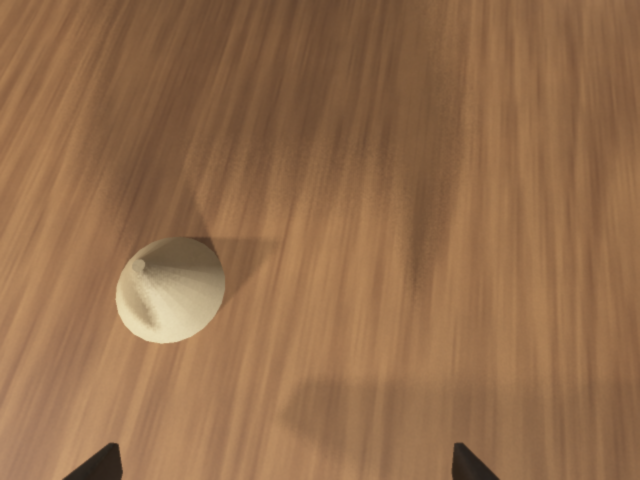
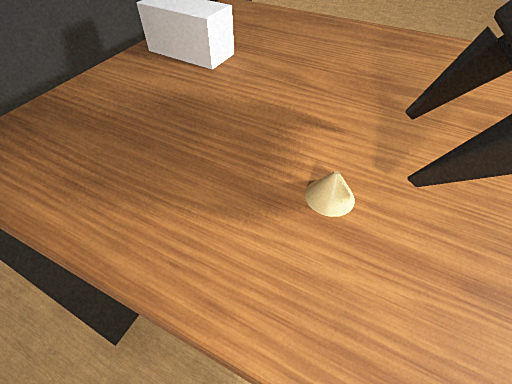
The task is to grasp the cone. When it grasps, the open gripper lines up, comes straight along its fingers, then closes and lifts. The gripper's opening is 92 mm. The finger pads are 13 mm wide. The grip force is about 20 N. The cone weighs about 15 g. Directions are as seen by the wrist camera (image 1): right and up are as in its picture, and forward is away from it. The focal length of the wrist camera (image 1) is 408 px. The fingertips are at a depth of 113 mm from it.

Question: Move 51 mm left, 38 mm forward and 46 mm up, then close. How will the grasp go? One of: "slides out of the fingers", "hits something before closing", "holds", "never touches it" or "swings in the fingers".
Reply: slides out of the fingers
